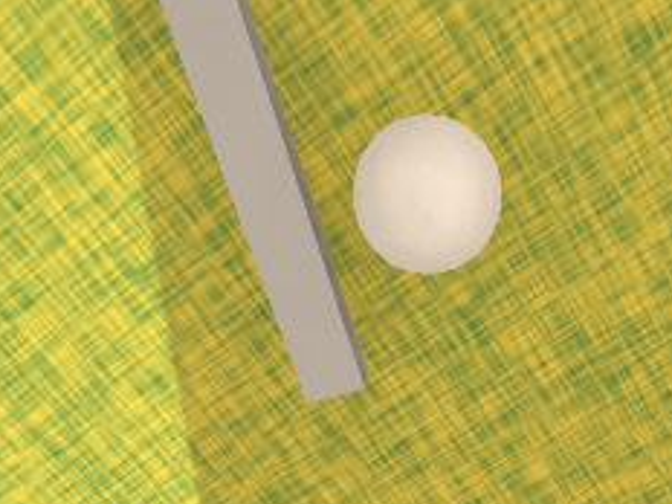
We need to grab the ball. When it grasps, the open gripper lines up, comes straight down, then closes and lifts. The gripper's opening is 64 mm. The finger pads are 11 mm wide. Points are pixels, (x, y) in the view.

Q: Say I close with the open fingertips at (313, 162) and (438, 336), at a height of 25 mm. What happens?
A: A finger catches its edge, and pushes it aside.
